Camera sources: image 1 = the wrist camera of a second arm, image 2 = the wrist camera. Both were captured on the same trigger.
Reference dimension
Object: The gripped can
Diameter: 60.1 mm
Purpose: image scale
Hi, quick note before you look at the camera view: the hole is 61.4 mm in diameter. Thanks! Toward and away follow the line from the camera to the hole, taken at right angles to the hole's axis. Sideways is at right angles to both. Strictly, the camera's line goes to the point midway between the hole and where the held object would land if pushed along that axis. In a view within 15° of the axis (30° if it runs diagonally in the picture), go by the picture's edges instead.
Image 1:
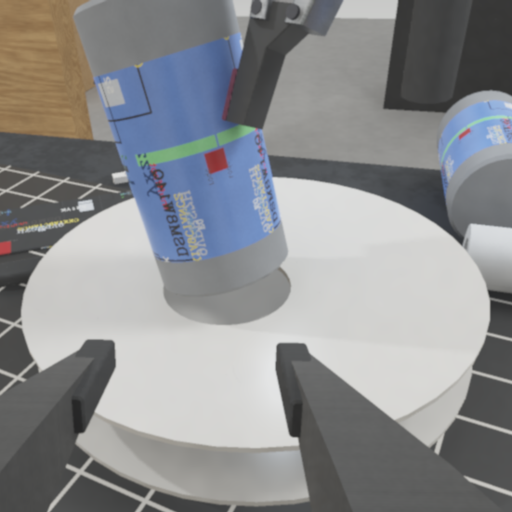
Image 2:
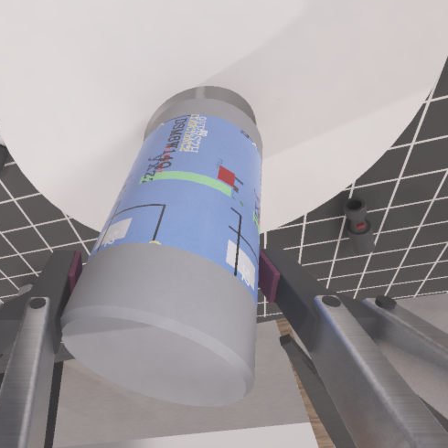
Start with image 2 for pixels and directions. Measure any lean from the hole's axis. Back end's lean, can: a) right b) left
b
